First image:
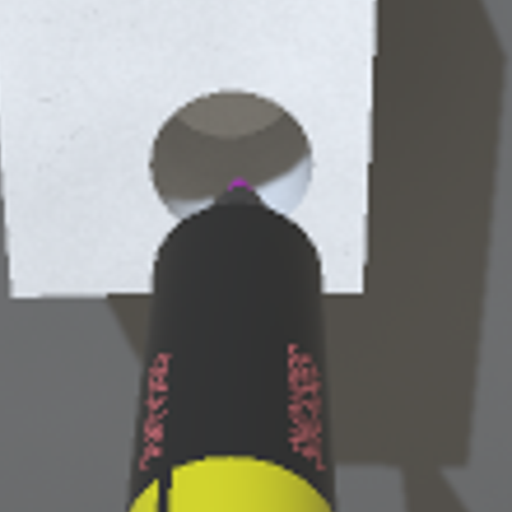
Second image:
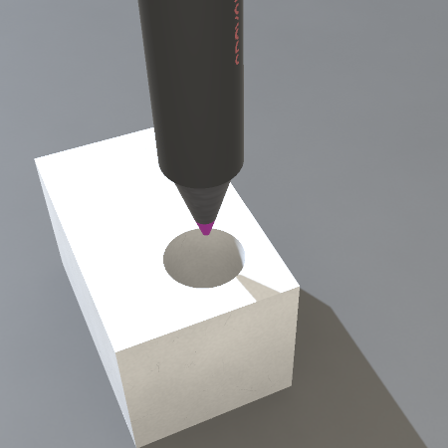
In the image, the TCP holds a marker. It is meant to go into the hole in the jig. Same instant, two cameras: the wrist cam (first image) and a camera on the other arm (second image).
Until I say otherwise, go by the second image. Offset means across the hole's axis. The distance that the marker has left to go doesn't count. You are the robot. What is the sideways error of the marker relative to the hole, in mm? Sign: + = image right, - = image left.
+1 mm

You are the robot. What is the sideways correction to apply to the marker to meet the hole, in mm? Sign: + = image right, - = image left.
-1 mm

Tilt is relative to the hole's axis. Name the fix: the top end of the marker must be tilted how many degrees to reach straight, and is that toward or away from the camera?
3.3 degrees away from the camera
